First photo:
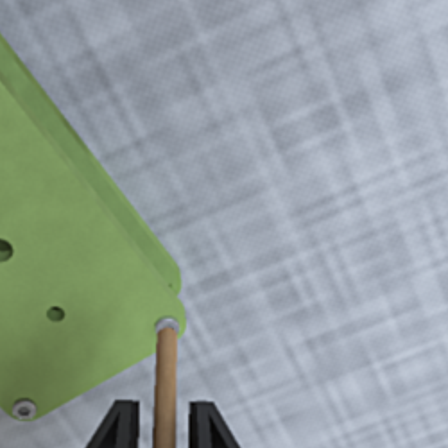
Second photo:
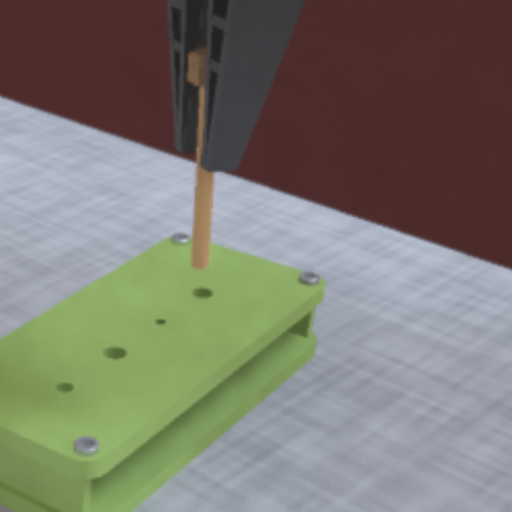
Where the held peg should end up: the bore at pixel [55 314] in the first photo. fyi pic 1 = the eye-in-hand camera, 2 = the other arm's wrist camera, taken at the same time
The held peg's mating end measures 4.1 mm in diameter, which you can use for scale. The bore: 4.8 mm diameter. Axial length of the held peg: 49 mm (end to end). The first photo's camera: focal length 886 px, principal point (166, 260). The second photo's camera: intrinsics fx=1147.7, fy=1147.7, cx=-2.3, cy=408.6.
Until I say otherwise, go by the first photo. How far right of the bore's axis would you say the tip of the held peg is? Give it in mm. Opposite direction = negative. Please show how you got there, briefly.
Leading end at (166, 334), bore at (55, 314)
Gap along the axis ≈ 44.3 mm
Pushed straight in, it lands at (158, 231)
Its miss has a component of 100.6 px right
Scale that way ≈ 3.99 px/mm
Offset = 100.6 / 3.99 = 25.2 mm
=> 25.2
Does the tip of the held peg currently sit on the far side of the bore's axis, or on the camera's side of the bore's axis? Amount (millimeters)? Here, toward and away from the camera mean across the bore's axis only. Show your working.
The first photo: leading end at (166, 334), bore at (55, 314)
The second photo: leading end at (199, 266), bore at (64, 387)
Let g be the gap along the axis, d the offset away from the first photo's camera, and s the offset to the right in the first photo
s ≈ 25.2 mm
In the first photo it looks 1.7 mm out along the axis: 0.55 g + 0.83 d - 0.08 s = 1.7
In the second photo it looks 28.3 mm out along the axis: 0.85 g - 0.15 d - 0.51 s = 28.3
Solving: g = 44.1 mm, d = -24.7 mm
=> 24.7 mm to the camera's side
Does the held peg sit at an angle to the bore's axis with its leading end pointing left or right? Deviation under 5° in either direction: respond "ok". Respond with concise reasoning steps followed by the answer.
Leading end at (166, 334)
30 mm back along its center line: (164, 433)
If it were straight, that would be at (174, 433)
The difference has a component of 10.5 px left
At about 5.78 px/mm, that's 10.5 / 5.78 = 1.8 mm
Its back end leans asin(1.8 / 30) = 3° that way, so its leading end points right
=> ok
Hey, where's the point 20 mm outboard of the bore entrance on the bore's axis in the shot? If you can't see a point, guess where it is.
(50, 360)
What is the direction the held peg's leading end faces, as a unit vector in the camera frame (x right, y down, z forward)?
[0.01, -0.49, 0.87]
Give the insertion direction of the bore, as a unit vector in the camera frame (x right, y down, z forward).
[-0.05, -0.50, 0.87]
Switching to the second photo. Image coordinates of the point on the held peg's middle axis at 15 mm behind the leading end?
(203, 205)
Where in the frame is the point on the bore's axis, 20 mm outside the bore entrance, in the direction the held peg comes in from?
(65, 321)
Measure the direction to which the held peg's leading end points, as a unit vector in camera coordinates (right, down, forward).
[0.03, 0.87, 0.50]
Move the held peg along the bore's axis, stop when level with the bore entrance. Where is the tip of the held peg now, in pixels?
(186, 424)
